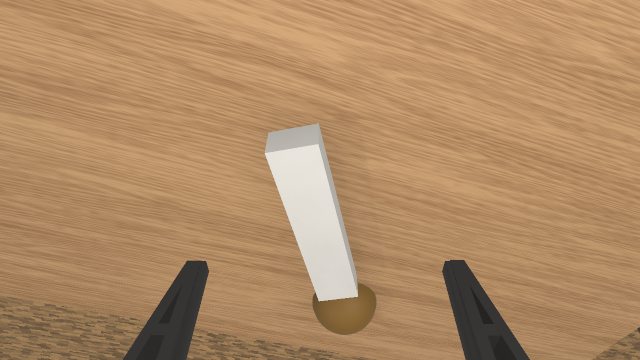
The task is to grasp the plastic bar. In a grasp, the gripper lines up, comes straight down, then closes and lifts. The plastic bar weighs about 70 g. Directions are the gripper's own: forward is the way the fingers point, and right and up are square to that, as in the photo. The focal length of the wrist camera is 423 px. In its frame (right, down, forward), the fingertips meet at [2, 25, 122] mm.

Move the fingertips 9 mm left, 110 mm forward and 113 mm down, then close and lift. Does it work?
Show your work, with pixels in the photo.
Open fingertips: [260, 242] and [363, 242]
Their height above the table: 12 mm
Way in: clear.
The fingers overlap it by 8 mm from their tips.
Width at the pads: 29 mm
Once gripped, the pads press on it about 5° from head-on.
Weight: about 70 g
Center of mass: [318, 224], 15 mm horizontally from the middle of where it's gripped
The pads can hold that.
Answer: Yes.

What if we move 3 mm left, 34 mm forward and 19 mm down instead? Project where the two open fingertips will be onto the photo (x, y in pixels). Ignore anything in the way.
[228, 227] and [407, 227]

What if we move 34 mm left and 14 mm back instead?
[70, 307] and [325, 307]

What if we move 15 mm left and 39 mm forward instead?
[188, 179] and [376, 179]

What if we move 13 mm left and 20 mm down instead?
[178, 306] and [390, 306]
